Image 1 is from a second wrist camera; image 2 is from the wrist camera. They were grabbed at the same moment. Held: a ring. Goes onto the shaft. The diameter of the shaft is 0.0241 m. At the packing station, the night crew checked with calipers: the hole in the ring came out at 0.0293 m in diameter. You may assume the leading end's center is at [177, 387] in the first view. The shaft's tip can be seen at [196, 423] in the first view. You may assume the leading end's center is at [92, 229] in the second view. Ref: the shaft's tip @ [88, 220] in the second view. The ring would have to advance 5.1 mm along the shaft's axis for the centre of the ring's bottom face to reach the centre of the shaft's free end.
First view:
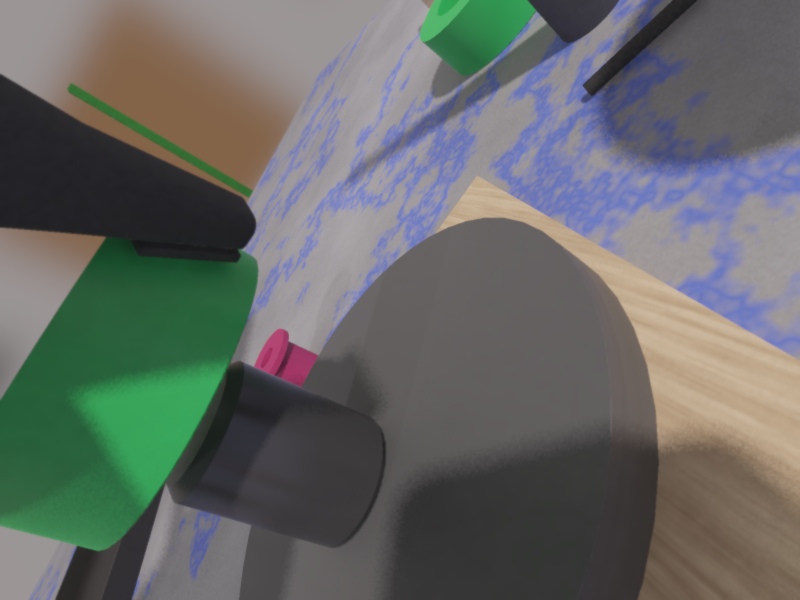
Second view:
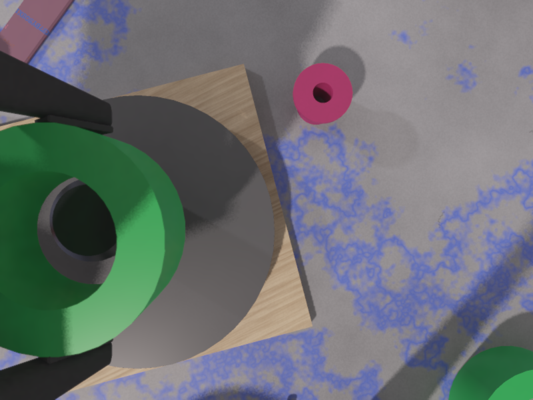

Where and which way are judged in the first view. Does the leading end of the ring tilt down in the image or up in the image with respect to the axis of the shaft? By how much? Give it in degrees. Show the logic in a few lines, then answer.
Leading end at [177, 387]
10 mm back along its center line: [116, 362]
If it were straight, that would be at [115, 363]
The difference has a component of 1.6 px up in the image
At about 6.82 px/mm, that's 1.6 / 6.82 = 0.2 mm
Its back end leans asin(0.2 / 10) = 1° that way, so its leading end points down in the image
=> down, 1 deg

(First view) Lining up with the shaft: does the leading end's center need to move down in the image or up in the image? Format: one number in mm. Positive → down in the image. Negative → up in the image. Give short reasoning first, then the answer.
Leading end at [177, 387], shaft at [196, 423]
Gap along the axis ≈ 5.1 mm
Pushed straight on, it lands at [206, 399]
Its miss has a component of 27.1 px up in the image
Scale that way ≈ 6.39 px/mm
Offset = 27.1 / 6.39 = 4.2 mm
=> 4.2

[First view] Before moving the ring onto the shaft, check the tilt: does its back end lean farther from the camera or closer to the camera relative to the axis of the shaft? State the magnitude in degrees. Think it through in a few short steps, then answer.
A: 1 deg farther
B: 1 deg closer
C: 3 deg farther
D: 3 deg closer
If it were straight, the ring would be seen about 81° from end-on
It's seen about 80° from end-on
Its back end leans 81 - 80 = 1° closer to the camera, so its leading end points farther from the camera
=> B
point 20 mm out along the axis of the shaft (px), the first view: [66, 376]
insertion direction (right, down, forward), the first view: [0.79, 0.45, 0.43]
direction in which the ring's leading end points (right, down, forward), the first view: [0.76, 0.47, 0.44]
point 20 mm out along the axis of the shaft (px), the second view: [42, 225]
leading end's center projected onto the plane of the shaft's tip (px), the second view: [101, 228]
